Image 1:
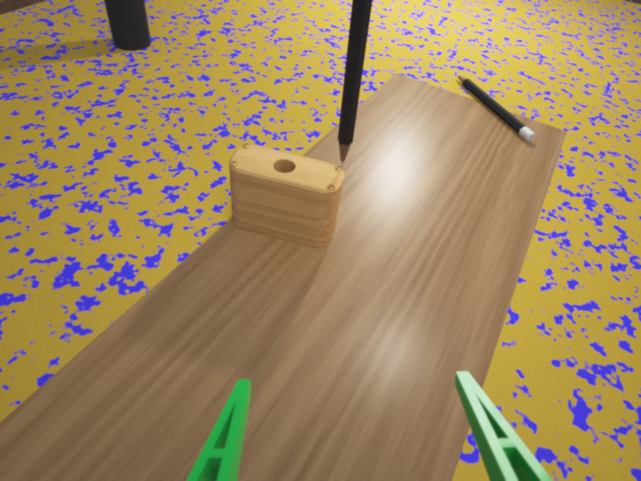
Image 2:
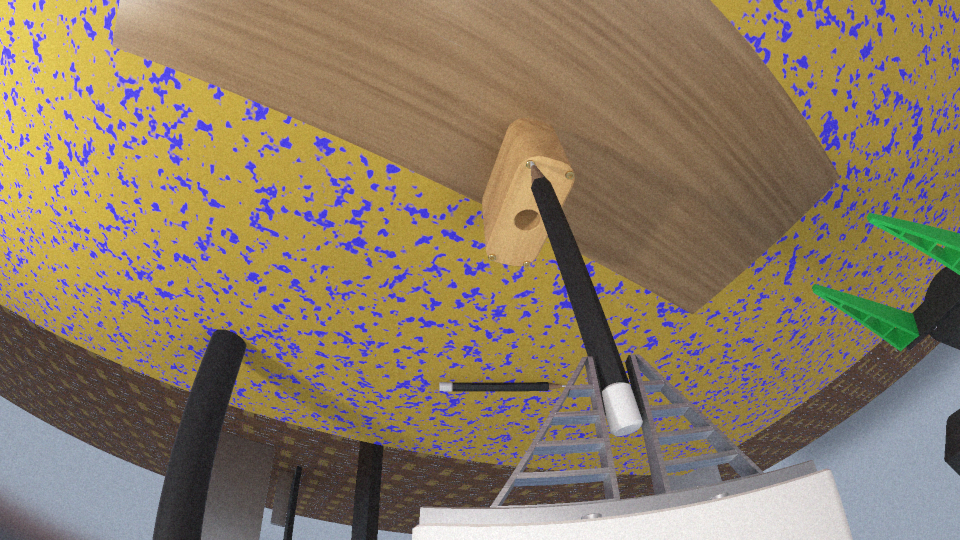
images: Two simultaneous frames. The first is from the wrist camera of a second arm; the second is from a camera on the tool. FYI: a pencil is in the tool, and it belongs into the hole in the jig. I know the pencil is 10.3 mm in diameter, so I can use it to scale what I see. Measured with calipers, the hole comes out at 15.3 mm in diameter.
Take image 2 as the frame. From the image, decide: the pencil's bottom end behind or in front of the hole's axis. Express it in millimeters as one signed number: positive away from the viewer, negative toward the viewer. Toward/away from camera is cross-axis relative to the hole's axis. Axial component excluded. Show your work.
Image 2: leading end at (531, 162), hole at (527, 220)
Image 1: leading end at (341, 166), hole at (284, 165)
Let g be the gap along the axis, d the offset away from image 2's camera, and s the offset to the right in image 2
s ≈ 10.0 mm
In image 2 it looks -30.0 mm out along the axis: 0.61 g + 0.79 d - 0.03 s = -30.0
In image 1 it looks 2.0 mm out along the axis: 0.81 g - 0.16 d - 0.57 s = 2.0
Solving: g = 1.8 mm, d = -39.0 mm
Final answer: -39.0

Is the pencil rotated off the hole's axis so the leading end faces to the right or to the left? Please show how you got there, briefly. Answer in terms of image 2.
Leading end at (531, 162)
50 mm back along its center line: (555, 221)
If it were straight, that would be at (547, 217)
The difference has a component of 7.0 px to the right
At about 2.29 px/mm, that's 7.0 / 2.29 = 3.1 mm
Its rear end leans asin(3.1 / 50) = 4° that way, so its leading end points to the left
Final answer: Left

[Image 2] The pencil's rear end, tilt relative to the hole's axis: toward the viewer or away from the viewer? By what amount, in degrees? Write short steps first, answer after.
Leading end at (531, 162)
50 mm back along its center line: (555, 221)
If it were straight, that would be at (547, 217)
The difference has a component of 5.5 px away from the viewer
At about 1.81 px/mm, that's 5.5 / 1.81 = 3.0 mm
Its rear end leans asin(3.0 / 50) = 3° that way, so its leading end points toward the viewer
Final answer: 3° away

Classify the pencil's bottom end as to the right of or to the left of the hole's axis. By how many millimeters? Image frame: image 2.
10.0 mm right

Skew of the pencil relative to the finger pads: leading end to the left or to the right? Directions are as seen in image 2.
Left

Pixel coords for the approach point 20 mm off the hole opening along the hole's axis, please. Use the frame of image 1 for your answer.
(285, 140)

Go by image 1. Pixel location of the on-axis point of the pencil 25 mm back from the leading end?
(345, 137)

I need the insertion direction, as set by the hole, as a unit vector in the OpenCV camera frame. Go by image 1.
[-0.10, 0.70, 0.71]

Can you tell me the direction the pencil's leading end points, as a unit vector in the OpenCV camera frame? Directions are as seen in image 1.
[-0.06, 0.64, 0.76]

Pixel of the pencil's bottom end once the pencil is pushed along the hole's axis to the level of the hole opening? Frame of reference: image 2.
(530, 160)

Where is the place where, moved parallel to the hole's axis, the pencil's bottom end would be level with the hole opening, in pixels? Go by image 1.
(341, 168)
